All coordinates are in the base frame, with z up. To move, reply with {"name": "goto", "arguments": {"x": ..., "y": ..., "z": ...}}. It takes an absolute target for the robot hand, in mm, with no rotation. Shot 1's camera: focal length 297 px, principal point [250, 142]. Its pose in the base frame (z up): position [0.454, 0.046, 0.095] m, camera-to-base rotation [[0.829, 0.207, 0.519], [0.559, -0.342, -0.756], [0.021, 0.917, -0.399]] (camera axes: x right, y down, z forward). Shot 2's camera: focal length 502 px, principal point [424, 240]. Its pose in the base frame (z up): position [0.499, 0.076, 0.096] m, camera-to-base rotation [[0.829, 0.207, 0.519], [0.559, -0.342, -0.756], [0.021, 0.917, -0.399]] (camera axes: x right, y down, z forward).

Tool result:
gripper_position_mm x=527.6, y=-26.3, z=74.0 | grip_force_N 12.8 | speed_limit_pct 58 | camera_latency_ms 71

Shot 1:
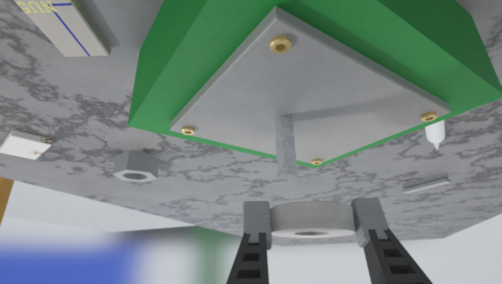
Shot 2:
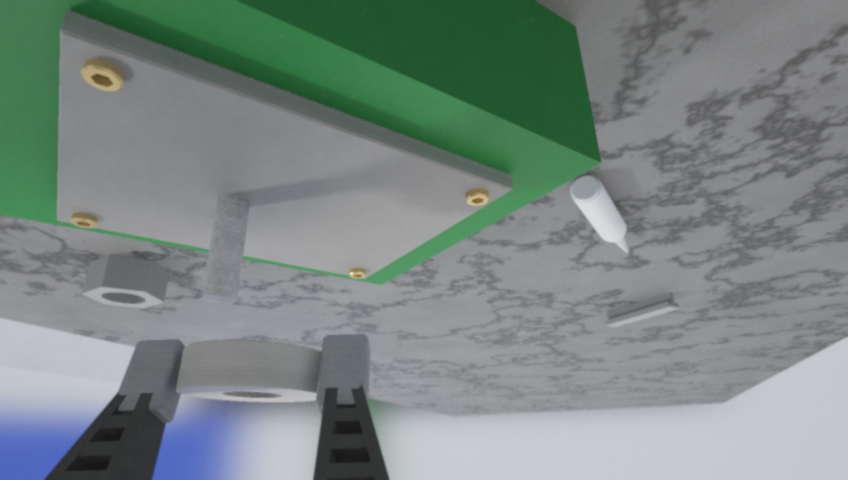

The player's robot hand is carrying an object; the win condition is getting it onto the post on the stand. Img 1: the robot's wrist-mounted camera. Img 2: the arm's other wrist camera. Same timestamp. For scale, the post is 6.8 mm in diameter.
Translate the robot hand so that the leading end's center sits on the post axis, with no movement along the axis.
{"name": "goto", "arguments": {"x": 518.6, "y": -26.3, "z": 74.0}}
